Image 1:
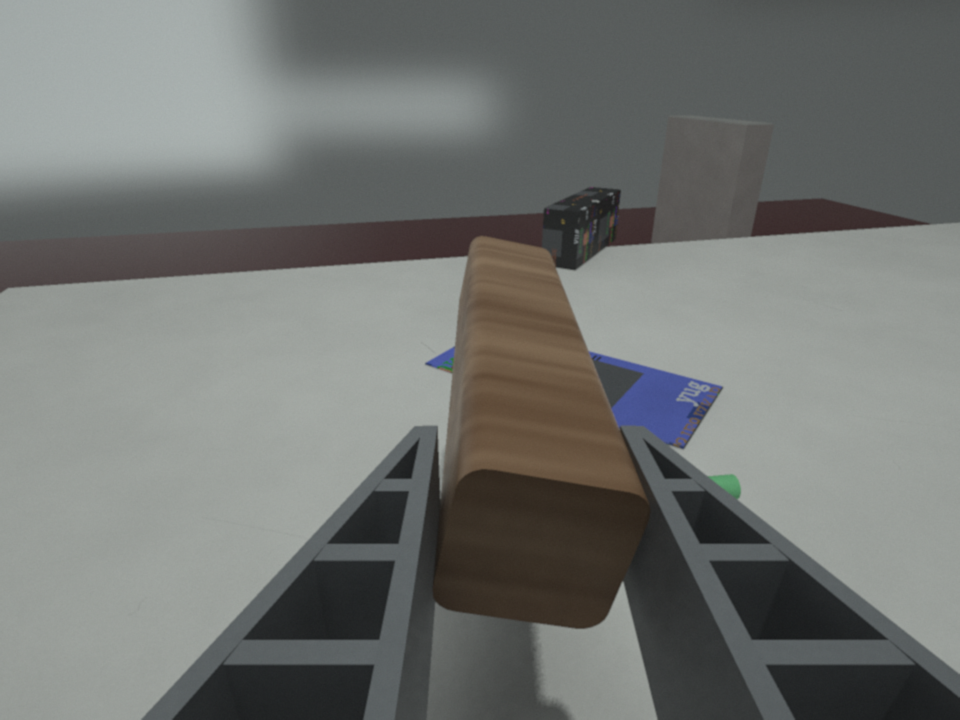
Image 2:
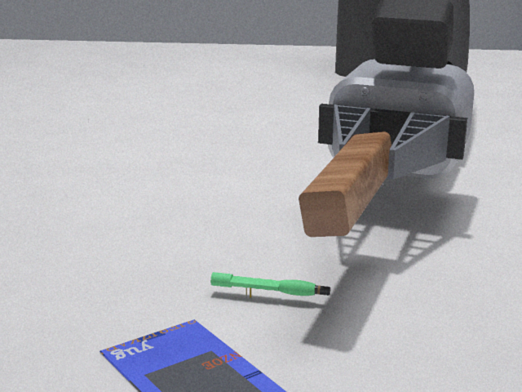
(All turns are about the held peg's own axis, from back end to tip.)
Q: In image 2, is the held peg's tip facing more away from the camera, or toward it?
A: Toward
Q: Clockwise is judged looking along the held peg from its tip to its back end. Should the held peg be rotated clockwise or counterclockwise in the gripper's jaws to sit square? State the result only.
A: Clockwise
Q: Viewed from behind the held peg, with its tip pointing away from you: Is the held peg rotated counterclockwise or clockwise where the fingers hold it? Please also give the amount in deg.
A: Clockwise, 11°
